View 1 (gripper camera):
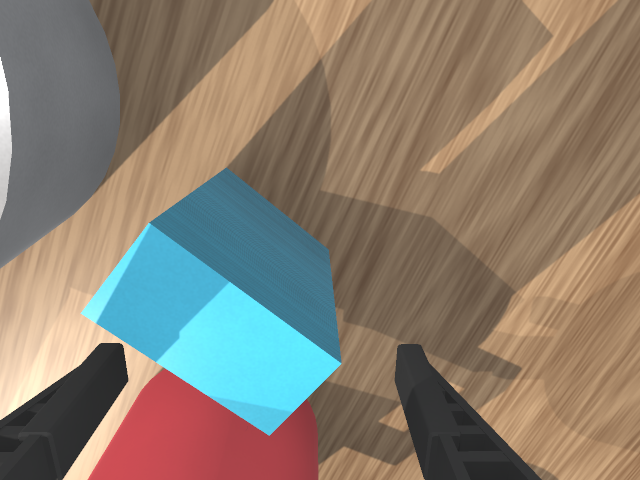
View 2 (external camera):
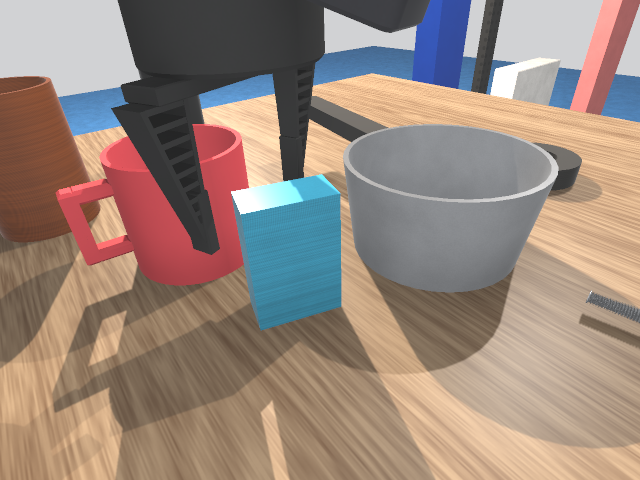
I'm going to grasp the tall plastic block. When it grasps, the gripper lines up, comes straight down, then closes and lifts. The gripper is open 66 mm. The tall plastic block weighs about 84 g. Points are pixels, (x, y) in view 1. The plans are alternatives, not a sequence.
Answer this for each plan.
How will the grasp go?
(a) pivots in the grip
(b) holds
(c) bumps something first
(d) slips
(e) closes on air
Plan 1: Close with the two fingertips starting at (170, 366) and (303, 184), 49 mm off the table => b
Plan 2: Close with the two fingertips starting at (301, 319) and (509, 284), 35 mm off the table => c
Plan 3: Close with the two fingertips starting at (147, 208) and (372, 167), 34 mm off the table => d
